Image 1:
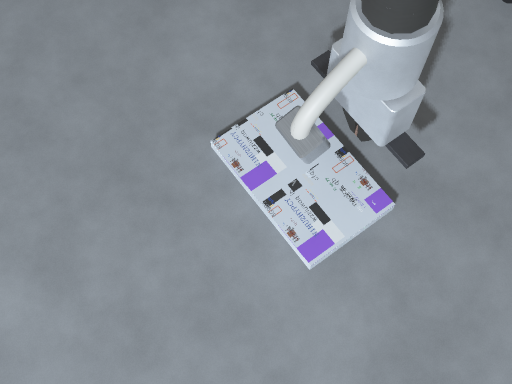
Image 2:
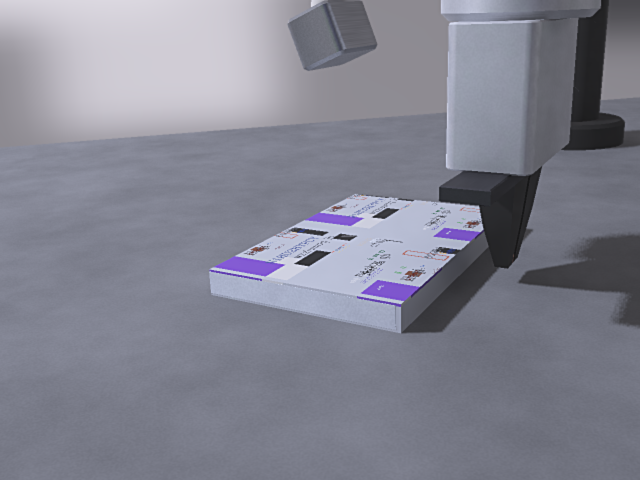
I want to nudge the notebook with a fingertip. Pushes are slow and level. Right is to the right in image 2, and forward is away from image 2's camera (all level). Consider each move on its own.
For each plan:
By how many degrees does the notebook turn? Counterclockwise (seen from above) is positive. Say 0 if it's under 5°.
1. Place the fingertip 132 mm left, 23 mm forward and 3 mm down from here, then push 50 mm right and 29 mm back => 23
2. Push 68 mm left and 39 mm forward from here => 0
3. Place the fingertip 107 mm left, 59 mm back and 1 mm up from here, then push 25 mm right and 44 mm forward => 0
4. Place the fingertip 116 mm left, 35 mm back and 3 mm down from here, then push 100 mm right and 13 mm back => 18
